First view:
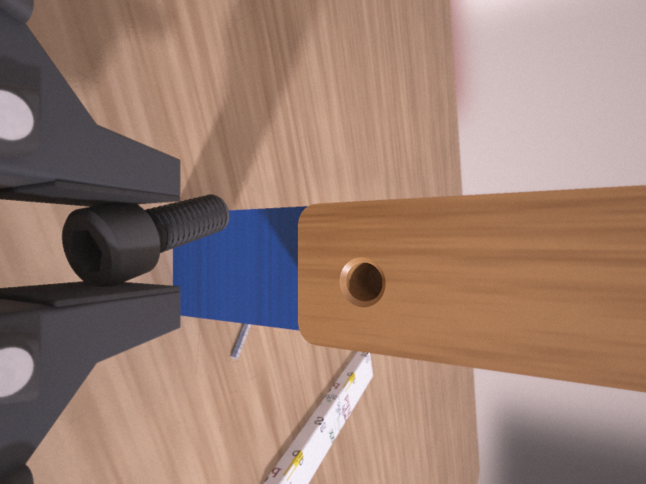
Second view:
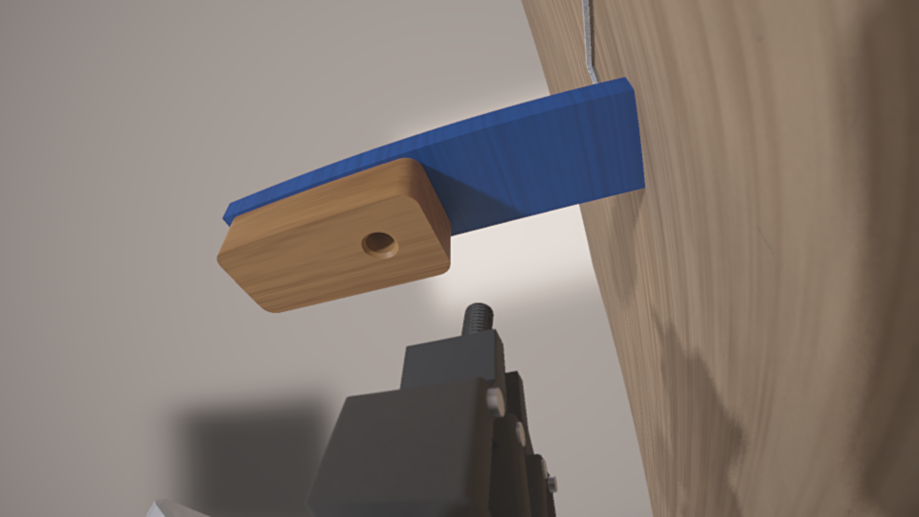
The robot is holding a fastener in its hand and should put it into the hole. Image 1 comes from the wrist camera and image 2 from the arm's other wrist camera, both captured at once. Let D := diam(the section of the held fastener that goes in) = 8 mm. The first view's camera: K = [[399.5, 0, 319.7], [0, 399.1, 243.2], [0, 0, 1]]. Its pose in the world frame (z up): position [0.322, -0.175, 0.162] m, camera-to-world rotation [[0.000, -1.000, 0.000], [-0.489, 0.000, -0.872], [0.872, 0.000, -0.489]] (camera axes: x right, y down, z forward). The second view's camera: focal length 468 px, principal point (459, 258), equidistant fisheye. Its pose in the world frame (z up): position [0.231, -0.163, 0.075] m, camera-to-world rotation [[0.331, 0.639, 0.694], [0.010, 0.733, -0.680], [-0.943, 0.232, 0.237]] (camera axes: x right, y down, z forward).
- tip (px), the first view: (215, 212)
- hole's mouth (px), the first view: (361, 282)
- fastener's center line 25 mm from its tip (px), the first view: (106, 245)
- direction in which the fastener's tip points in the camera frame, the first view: [0.44, -0.27, 0.86]
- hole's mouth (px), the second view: (379, 245)
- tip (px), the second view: (479, 313)
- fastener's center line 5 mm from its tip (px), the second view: (477, 325)
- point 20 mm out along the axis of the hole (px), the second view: (372, 301)
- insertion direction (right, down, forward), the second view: [-0.01, -0.73, 0.68]
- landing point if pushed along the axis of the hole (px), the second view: (476, 259)
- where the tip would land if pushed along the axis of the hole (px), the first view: (271, 218)

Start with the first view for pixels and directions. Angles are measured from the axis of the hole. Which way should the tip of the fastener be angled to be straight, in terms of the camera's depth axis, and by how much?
Toward the camera, 2°

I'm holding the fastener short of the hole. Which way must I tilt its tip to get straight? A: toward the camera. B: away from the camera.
A

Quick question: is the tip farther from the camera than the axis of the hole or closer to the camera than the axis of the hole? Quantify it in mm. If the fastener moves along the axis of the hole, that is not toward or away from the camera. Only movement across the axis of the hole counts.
farther, 24 mm

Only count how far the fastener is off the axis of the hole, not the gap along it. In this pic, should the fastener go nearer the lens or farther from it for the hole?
Nearer

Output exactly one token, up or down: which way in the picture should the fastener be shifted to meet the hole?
down

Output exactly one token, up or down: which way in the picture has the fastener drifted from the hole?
up

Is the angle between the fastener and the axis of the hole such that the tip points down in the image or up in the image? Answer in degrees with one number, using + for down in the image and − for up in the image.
-15

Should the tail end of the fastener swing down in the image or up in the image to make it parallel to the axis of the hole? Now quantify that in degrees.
up, 15°

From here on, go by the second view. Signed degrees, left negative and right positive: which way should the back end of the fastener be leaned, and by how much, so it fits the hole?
+8°

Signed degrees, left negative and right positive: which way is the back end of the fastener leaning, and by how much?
-8°

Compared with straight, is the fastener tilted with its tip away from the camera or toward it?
It's tilted with its tip away from the camera.

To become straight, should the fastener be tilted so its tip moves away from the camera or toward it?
It should be tilted so its tip moves toward the camera.
